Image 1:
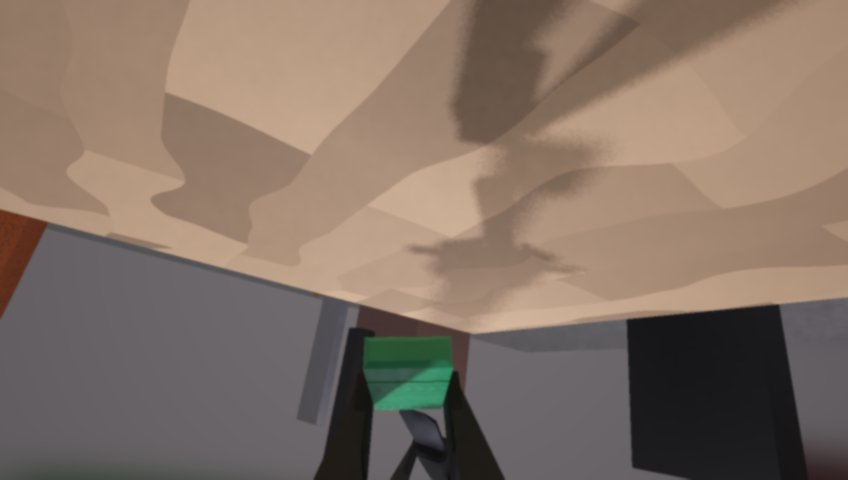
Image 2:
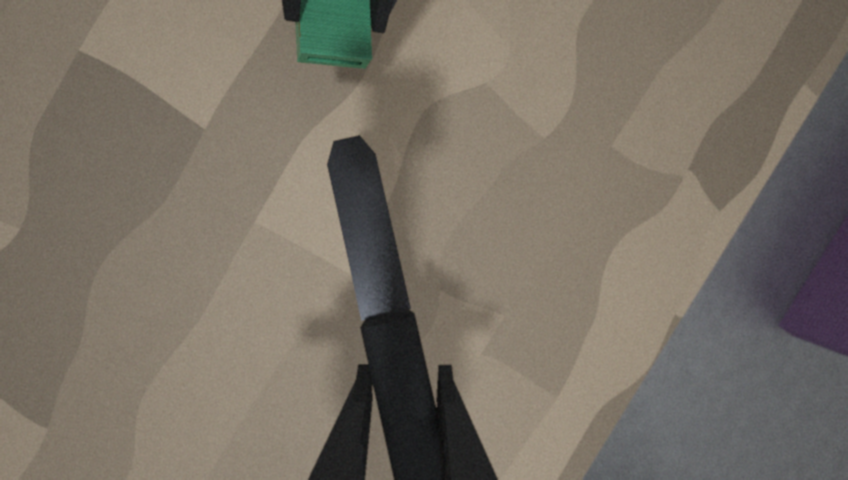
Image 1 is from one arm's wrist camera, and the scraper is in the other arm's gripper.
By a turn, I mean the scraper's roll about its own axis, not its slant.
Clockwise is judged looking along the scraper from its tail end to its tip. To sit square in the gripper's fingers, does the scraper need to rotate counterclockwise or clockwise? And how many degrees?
0°
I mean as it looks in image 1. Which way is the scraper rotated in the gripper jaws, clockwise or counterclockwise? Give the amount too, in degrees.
0°
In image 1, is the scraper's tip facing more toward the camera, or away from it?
Toward
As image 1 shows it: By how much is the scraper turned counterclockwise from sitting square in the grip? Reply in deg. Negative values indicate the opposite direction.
0
